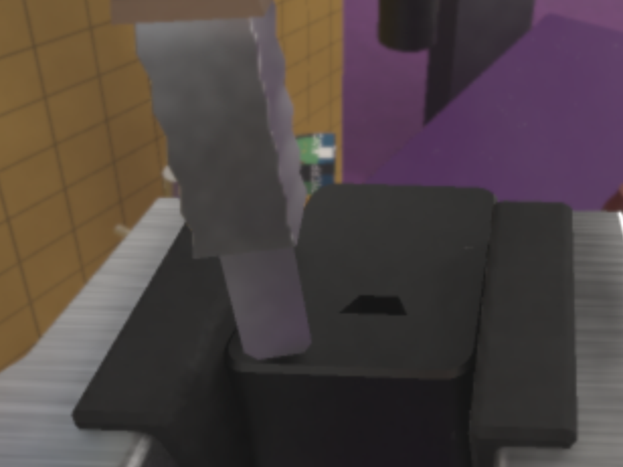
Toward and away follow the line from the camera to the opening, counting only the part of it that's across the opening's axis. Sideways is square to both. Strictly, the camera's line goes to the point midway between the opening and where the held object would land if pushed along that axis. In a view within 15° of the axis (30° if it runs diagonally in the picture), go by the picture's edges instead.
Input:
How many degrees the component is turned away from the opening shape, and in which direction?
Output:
13° counterclockwise

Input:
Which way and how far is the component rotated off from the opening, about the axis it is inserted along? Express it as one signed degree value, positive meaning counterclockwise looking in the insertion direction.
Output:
+13°

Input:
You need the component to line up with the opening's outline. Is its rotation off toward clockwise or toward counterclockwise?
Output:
It's off toward counterclockwise.

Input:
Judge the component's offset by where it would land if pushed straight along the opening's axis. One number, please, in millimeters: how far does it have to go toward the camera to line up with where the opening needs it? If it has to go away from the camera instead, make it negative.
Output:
-2 mm

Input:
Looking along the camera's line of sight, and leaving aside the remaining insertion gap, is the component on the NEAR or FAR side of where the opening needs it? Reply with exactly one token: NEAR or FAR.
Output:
NEAR

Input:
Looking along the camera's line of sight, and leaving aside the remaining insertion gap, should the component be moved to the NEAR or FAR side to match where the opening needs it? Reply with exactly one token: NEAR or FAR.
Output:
FAR

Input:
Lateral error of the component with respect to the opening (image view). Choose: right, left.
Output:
Left

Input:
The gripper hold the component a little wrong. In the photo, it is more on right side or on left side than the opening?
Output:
Left side

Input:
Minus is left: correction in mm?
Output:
7 mm
